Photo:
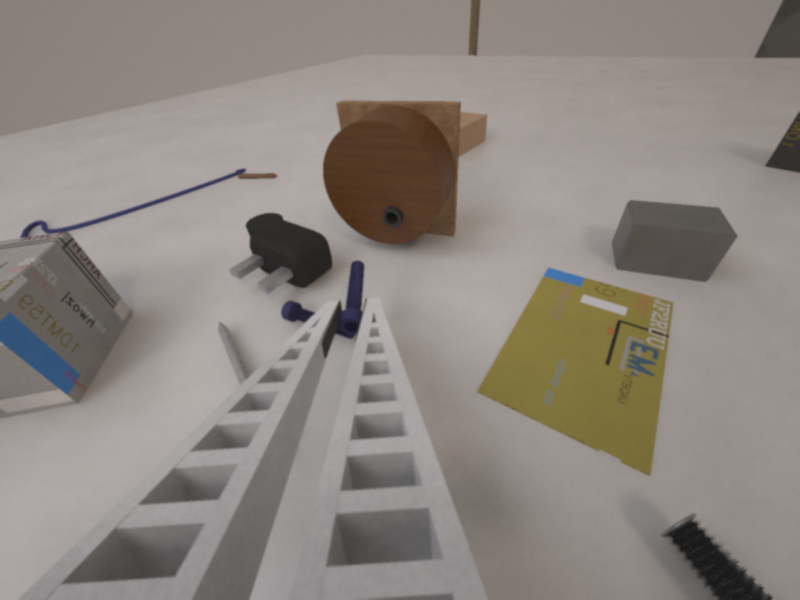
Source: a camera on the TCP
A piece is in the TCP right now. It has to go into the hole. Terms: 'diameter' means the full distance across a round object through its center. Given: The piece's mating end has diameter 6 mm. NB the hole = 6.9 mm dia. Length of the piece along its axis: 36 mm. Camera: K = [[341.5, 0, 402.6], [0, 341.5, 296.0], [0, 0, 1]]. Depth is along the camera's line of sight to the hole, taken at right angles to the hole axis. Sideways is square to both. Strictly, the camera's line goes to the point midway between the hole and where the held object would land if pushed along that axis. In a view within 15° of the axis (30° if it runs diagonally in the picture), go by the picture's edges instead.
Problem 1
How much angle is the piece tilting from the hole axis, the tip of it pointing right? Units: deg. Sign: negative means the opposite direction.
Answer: -18
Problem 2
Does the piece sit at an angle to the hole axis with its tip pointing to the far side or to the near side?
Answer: Far side
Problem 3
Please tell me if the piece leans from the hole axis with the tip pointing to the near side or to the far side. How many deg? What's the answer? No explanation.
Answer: 13° to the far side
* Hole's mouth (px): x=391, y=218
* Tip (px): x=357, y=265
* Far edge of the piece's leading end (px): x=354, y=270
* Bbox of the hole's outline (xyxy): [385, 212, 398, 224]
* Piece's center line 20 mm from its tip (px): x=354, y=296
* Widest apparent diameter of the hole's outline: 14 px
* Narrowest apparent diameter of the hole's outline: 11 px
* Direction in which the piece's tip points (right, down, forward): [-0.04, -0.66, 0.75]
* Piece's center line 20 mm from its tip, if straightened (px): x=335, y=295
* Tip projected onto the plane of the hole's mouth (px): x=392, y=219
